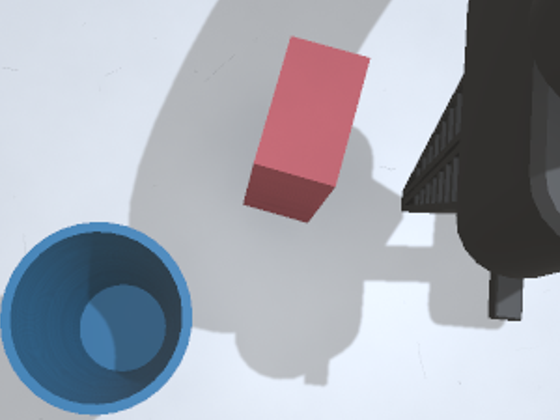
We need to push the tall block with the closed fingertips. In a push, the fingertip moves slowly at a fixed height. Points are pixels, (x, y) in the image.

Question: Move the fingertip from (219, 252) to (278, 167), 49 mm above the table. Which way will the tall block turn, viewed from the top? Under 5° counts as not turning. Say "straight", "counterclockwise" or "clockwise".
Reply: straight
